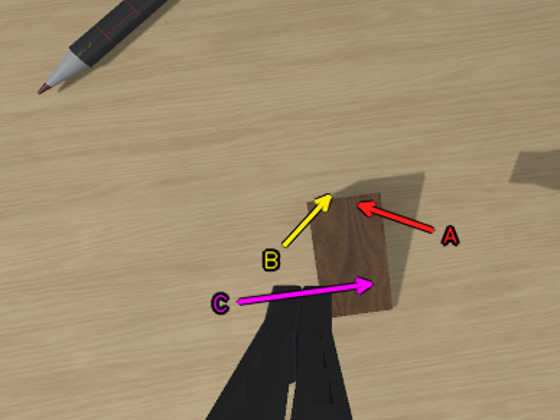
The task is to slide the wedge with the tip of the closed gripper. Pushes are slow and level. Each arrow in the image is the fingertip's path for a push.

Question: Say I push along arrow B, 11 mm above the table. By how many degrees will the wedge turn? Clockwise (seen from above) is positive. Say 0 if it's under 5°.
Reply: 29
